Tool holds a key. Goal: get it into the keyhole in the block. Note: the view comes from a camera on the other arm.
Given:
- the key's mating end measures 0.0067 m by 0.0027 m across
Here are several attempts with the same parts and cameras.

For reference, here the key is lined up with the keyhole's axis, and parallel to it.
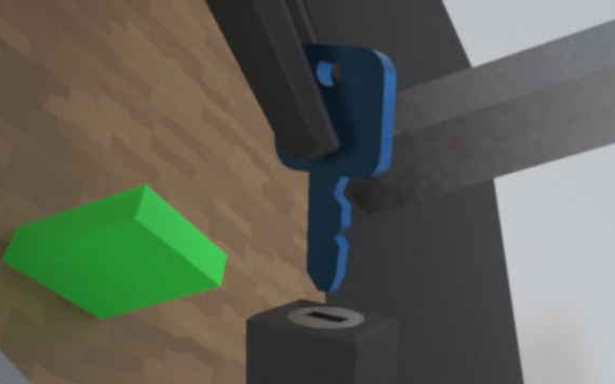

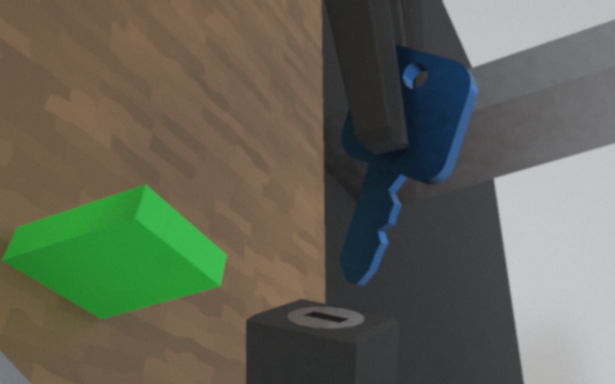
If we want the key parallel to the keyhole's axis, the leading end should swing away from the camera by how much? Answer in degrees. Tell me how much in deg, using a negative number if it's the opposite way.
5
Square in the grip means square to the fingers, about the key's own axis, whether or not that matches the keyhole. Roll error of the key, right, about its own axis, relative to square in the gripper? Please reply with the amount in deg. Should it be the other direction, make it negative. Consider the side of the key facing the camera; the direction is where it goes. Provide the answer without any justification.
0
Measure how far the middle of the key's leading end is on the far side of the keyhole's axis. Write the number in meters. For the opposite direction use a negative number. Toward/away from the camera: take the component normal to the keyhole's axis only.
-0.0023
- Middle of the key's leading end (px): (354, 283)
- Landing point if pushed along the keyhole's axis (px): (353, 322)

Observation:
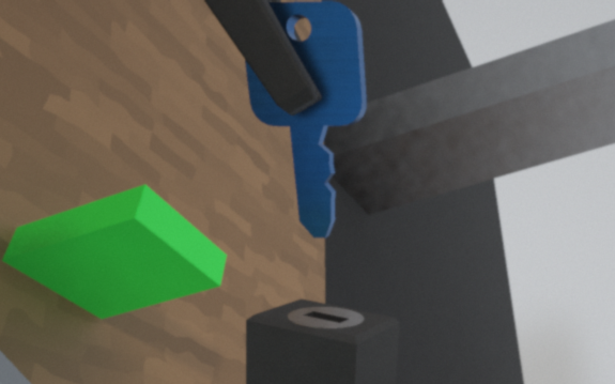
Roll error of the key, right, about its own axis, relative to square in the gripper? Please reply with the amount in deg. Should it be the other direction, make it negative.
-5
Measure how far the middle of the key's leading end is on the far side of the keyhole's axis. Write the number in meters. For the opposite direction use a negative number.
0.0108
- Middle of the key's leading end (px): (321, 236)
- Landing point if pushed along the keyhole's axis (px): (319, 300)

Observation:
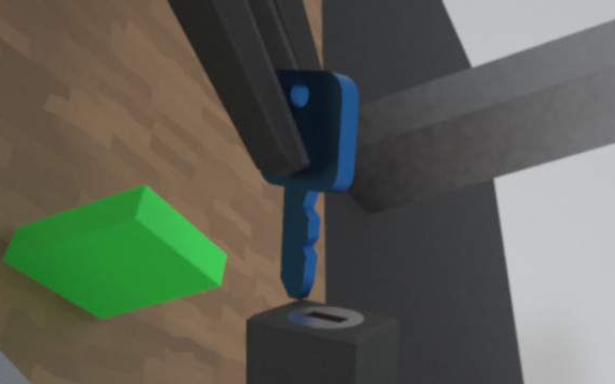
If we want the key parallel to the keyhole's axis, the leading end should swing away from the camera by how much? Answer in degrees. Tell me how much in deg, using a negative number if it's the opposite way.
2
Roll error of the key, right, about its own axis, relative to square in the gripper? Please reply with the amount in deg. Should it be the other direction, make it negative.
-13
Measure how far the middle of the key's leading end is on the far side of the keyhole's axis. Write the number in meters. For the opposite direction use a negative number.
0.0072
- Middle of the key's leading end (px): (298, 297)
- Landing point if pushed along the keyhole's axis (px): (298, 304)

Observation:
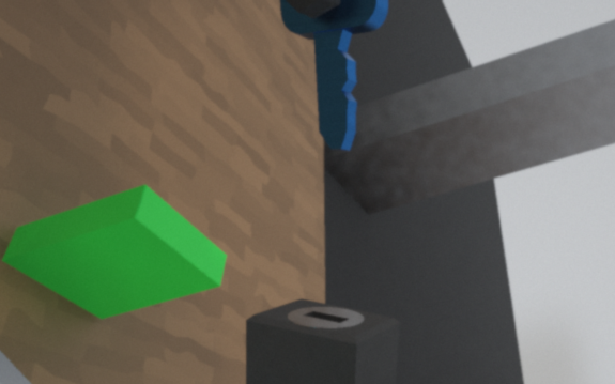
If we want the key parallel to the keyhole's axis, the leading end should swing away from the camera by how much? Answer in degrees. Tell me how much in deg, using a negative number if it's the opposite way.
8
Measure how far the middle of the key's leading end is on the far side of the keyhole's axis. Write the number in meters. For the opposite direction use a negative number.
0.0104
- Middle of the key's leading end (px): (340, 149)
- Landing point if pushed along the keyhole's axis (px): (334, 301)

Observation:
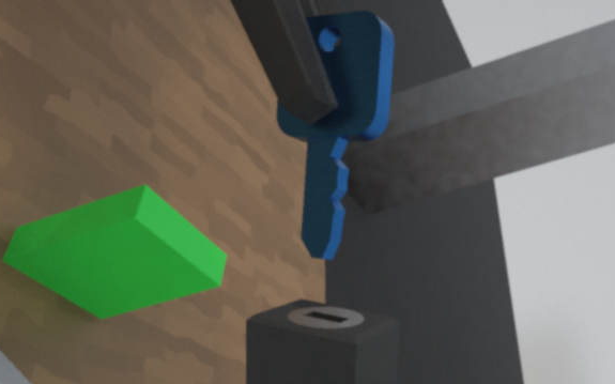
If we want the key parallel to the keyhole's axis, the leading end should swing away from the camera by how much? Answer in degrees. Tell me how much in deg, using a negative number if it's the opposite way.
14
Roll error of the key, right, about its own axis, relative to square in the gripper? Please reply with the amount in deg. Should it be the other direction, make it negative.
0
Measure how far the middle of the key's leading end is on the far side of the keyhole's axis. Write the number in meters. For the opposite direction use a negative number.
-0.0028
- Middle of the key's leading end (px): (321, 258)
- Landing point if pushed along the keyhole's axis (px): (319, 321)
